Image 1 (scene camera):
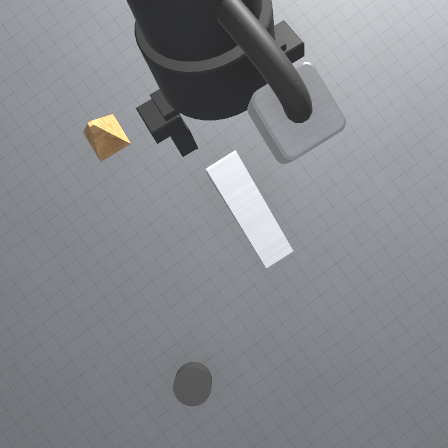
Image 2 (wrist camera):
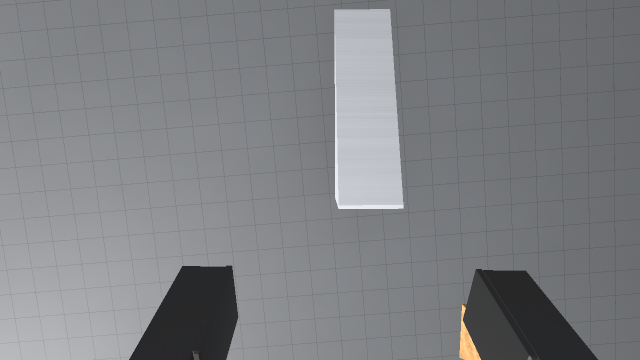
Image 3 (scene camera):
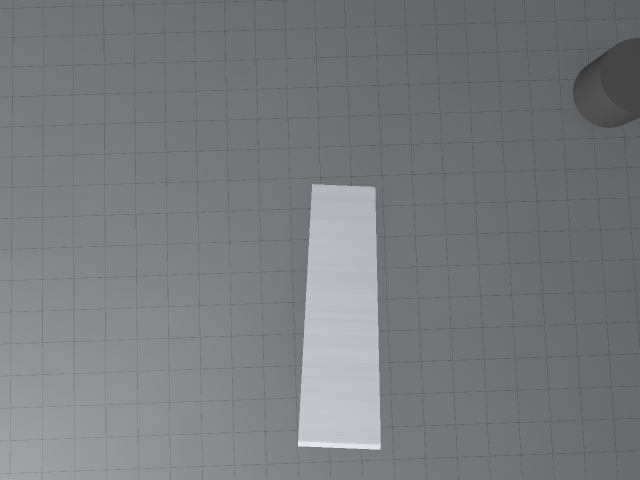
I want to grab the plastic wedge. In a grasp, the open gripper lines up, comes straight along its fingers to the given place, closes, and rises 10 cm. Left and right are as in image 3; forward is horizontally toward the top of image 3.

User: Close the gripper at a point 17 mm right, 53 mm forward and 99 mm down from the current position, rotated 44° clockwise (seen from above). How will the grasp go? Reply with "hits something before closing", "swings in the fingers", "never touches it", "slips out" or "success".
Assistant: hits something before closing
